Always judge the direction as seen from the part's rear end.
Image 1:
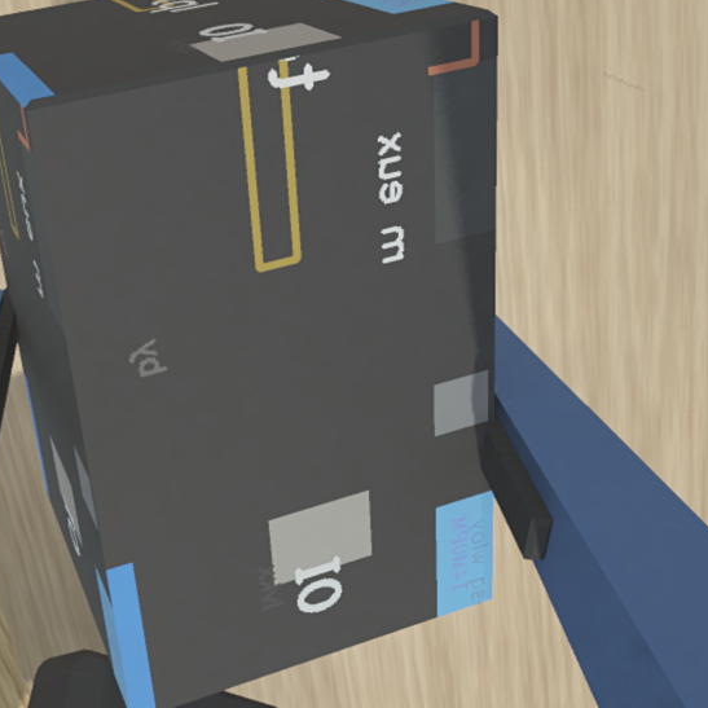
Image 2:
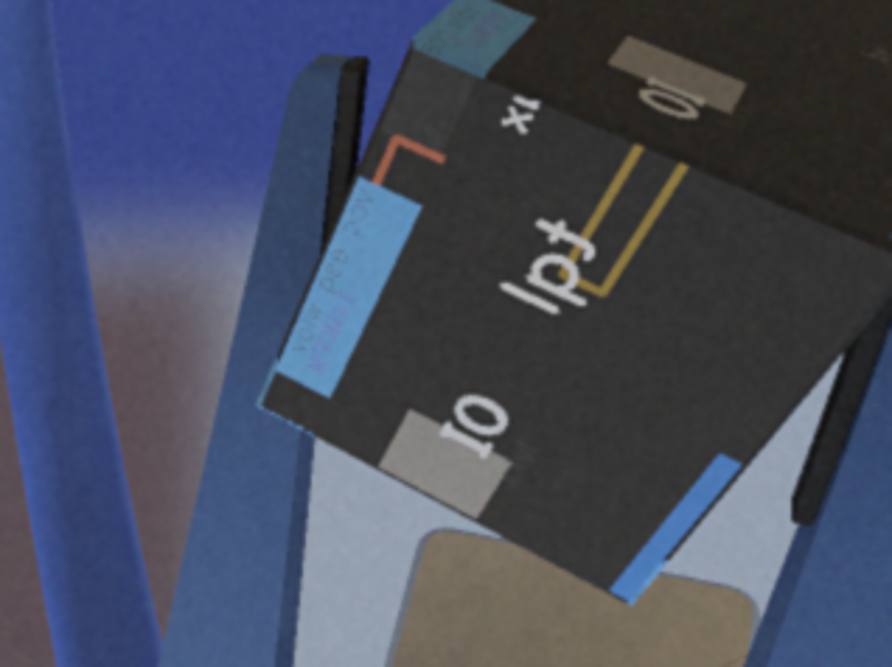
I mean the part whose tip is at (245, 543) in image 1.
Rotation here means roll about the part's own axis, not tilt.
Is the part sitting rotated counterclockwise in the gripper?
Yes
